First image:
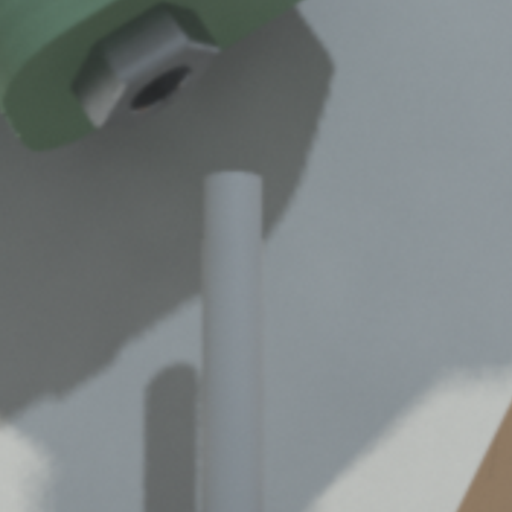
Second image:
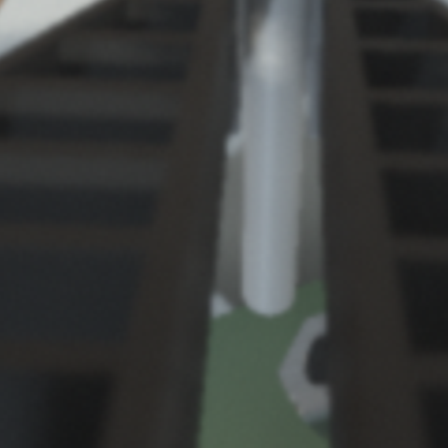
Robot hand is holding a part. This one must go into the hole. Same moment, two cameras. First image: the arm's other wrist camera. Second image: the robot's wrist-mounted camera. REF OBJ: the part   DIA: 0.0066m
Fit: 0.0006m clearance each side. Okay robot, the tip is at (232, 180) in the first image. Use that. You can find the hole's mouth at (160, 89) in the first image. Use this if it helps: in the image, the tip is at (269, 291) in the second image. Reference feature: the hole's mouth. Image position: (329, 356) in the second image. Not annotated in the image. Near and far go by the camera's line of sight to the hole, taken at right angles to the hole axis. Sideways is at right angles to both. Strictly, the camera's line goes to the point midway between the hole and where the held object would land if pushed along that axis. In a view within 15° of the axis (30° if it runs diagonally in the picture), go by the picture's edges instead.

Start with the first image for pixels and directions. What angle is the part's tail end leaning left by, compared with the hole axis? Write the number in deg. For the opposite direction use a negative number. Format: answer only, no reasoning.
33

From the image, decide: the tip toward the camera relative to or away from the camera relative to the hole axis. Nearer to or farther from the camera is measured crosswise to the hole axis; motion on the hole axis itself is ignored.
Away

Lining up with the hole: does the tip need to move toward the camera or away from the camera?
Toward

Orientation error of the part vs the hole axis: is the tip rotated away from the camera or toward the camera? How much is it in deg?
Away, 8 degrees
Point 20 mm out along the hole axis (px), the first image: (261, 238)
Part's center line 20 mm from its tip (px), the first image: (232, 358)
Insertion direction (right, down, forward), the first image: [-0.55, -0.83, 0.08]
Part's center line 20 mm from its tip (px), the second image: (272, 187)
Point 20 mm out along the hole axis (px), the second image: (244, 268)
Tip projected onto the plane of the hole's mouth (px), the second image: (320, 344)
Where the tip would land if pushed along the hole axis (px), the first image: (171, 89)
